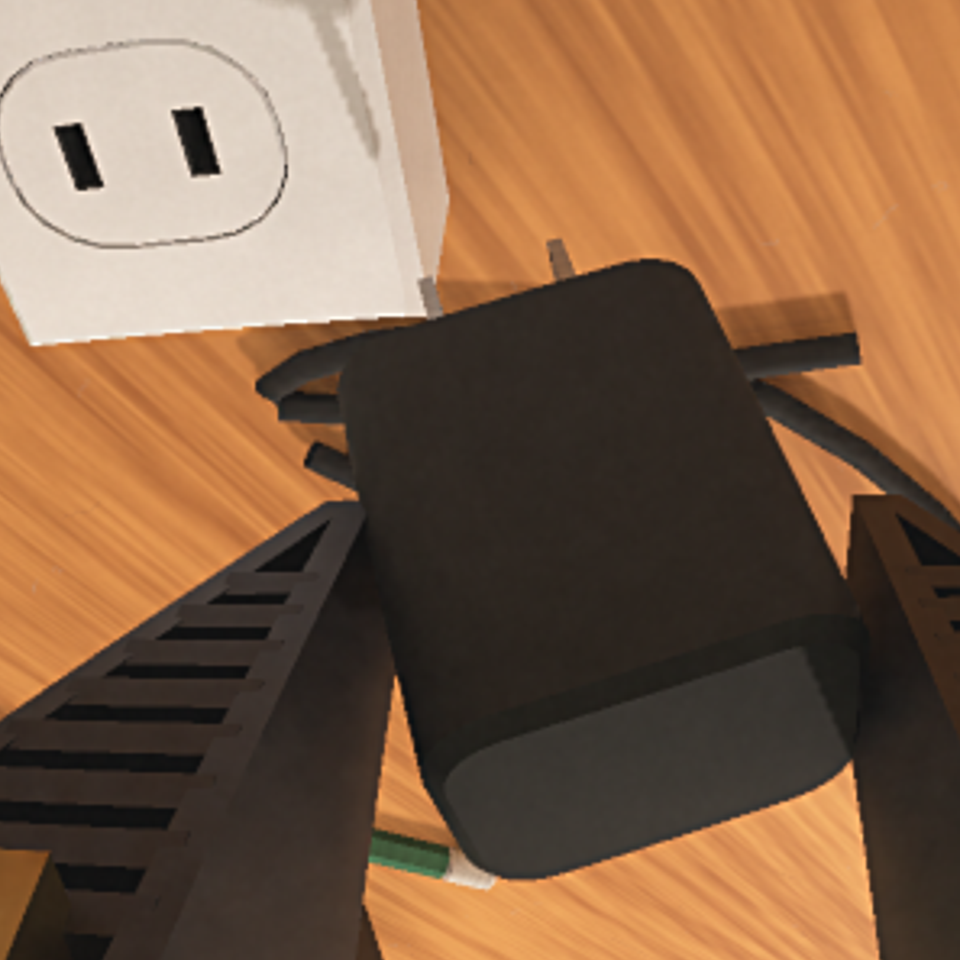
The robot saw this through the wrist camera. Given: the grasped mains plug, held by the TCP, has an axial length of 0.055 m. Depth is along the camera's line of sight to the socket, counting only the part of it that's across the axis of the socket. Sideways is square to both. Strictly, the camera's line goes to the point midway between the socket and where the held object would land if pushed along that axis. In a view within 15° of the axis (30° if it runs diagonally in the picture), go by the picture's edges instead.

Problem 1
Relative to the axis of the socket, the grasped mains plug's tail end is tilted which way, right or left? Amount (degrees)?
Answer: 15° right
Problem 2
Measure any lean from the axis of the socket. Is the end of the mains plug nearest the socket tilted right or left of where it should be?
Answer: left
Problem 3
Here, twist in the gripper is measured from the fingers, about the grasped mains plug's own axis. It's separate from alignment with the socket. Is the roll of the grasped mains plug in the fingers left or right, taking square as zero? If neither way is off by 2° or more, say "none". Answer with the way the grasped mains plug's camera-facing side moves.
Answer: Left
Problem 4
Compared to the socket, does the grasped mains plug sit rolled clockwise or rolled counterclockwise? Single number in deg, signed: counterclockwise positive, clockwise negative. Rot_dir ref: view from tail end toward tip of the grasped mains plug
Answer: +4
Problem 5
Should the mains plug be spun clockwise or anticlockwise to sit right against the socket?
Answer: clockwise
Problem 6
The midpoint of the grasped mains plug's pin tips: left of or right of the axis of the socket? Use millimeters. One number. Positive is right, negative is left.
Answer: +37
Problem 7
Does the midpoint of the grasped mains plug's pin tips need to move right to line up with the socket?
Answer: No
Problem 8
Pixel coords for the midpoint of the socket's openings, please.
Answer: (136, 149)
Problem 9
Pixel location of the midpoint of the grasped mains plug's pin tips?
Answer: (494, 279)
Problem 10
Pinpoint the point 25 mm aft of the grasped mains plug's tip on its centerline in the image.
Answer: (558, 468)
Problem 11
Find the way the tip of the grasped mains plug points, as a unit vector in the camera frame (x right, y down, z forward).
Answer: [-0.30, -0.76, 0.57]
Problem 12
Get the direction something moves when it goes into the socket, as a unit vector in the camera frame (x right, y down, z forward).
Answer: [-0.02, -0.78, 0.62]
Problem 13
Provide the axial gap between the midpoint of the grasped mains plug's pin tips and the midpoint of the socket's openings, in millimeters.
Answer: 6
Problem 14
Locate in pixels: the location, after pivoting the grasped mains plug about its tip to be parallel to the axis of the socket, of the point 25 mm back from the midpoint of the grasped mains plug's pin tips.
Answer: (474, 473)
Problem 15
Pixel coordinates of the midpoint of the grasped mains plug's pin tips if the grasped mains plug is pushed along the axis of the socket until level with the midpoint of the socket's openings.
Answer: (498, 240)
